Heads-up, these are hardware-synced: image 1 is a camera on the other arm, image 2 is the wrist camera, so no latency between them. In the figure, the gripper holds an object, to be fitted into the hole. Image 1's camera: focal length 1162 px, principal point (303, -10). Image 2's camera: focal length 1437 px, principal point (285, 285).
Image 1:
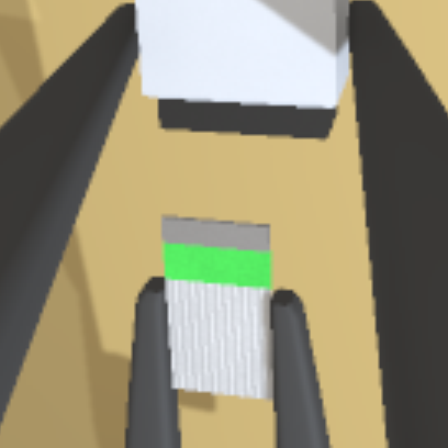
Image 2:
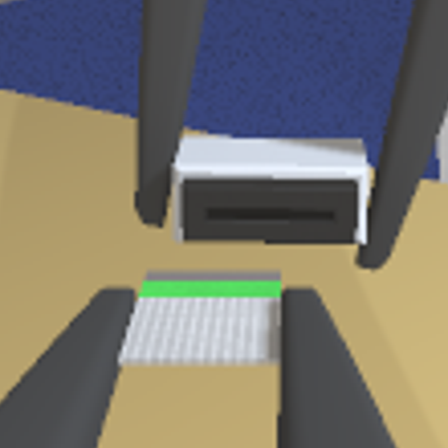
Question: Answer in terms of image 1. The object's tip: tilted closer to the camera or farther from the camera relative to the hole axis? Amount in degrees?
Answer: 0°

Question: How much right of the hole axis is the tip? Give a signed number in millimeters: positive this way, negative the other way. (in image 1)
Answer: -5.4

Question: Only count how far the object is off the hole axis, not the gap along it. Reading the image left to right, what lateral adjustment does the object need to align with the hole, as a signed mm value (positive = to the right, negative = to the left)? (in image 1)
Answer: +5.4 mm

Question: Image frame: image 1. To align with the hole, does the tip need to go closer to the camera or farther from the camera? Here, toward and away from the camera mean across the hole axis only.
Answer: closer

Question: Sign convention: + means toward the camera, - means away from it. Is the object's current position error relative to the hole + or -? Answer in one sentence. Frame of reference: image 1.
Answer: The error is -.
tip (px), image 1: (214, 221)
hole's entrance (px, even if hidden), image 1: (249, 123)
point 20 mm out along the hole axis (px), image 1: (254, 254)
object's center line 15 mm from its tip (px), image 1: (219, 312)
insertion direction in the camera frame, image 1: [-0.02, -0.95, -0.32]
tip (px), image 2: (214, 273)
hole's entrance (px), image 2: (269, 215)
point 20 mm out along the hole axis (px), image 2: (267, 260)
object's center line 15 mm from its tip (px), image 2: (207, 314)
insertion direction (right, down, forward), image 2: [0.00, -0.30, 0.95]
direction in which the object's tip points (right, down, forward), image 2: [0.00, -0.30, 0.95]
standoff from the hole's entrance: 16.9 mm
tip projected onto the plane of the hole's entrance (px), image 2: (220, 234)
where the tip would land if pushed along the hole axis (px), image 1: (209, 112)

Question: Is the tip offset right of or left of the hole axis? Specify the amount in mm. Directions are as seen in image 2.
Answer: 6.0 mm left

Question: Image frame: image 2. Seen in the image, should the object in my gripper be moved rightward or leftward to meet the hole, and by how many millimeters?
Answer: Rightward, 6.0 mm
